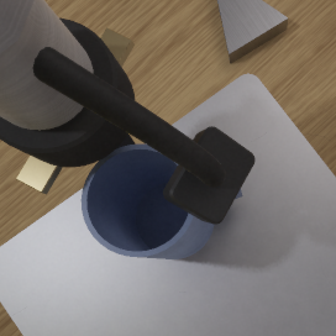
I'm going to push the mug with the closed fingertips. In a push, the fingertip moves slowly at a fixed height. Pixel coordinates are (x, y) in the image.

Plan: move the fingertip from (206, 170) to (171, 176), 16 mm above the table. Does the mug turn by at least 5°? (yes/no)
yes
